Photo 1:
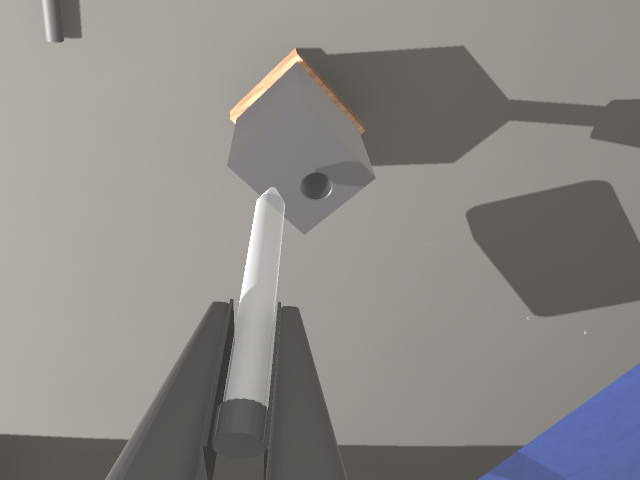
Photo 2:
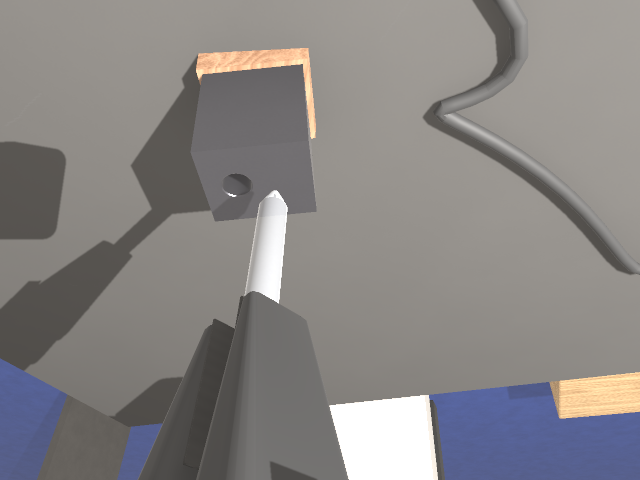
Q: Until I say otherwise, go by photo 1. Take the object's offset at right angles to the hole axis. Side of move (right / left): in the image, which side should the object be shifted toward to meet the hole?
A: Right
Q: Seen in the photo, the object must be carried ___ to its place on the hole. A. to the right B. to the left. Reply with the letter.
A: A
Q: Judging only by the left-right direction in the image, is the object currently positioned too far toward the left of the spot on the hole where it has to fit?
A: Yes
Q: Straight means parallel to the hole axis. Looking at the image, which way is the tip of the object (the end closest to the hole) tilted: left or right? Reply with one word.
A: right
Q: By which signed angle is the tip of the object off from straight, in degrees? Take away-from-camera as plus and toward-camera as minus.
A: -8°
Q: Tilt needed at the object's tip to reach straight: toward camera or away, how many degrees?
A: Away, 8°
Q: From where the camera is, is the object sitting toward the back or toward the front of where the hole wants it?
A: front
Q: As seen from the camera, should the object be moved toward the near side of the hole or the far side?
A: far
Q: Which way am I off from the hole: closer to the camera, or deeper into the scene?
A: Closer to the camera.
